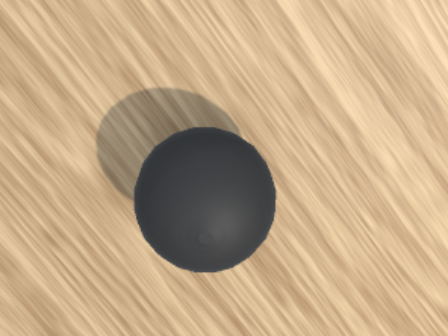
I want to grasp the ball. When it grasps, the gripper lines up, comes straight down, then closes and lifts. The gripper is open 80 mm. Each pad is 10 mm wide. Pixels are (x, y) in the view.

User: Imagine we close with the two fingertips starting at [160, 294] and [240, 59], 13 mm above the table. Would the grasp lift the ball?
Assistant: Yes
